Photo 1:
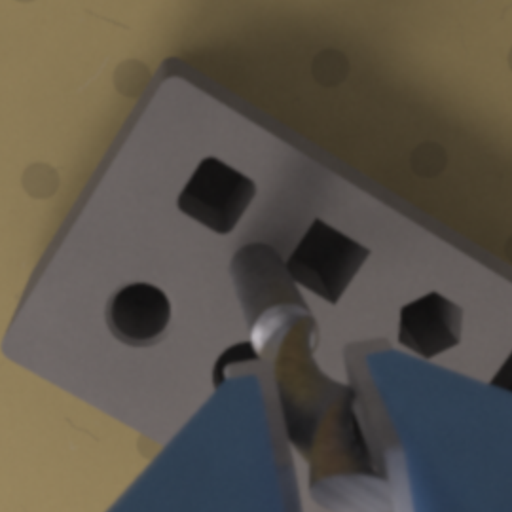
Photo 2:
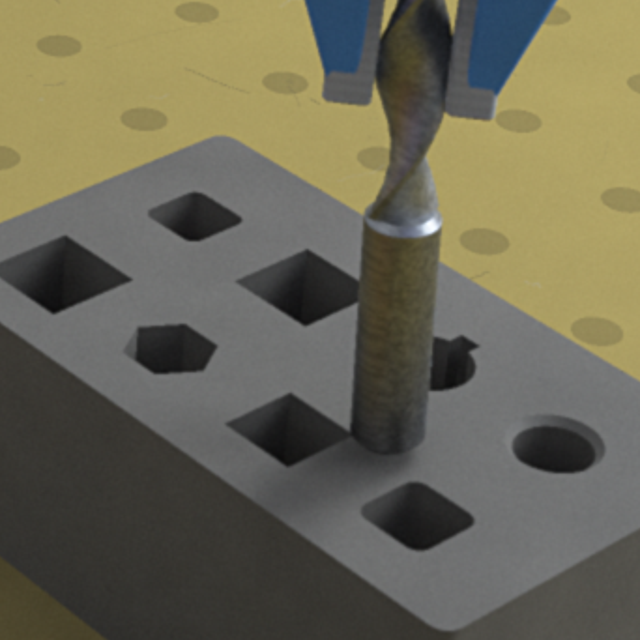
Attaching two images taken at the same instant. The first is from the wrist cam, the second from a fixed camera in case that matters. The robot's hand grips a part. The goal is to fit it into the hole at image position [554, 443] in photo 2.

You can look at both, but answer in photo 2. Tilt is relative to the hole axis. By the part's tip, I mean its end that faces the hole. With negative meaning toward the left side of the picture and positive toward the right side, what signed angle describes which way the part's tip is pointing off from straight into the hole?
+2°
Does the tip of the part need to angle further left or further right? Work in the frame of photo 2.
Further left
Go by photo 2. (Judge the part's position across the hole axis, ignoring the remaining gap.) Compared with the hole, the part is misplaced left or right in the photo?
Left
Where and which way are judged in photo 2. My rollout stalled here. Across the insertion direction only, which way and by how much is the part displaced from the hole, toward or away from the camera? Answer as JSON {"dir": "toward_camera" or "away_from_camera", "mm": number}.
{"dir": "toward_camera", "mm": 7.5}
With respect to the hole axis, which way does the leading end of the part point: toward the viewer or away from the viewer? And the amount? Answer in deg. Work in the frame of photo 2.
0°
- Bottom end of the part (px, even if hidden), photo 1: (255, 267)
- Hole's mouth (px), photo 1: (140, 313)
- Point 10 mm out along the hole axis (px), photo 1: (139, 330)
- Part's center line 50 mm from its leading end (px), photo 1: (297, 362)
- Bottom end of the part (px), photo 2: (387, 436)
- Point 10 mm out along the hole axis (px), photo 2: (562, 389)
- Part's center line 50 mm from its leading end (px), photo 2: (407, 151)
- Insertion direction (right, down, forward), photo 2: [-0.04, 0.86, 0.51]
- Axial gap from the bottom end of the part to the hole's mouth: 2.1 mm
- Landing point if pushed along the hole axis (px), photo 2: (386, 448)
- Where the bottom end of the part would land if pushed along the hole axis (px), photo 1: (254, 264)
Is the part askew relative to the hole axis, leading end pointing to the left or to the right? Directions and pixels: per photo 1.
Left
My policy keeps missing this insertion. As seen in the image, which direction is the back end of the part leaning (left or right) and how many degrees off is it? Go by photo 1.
Right, 2 degrees
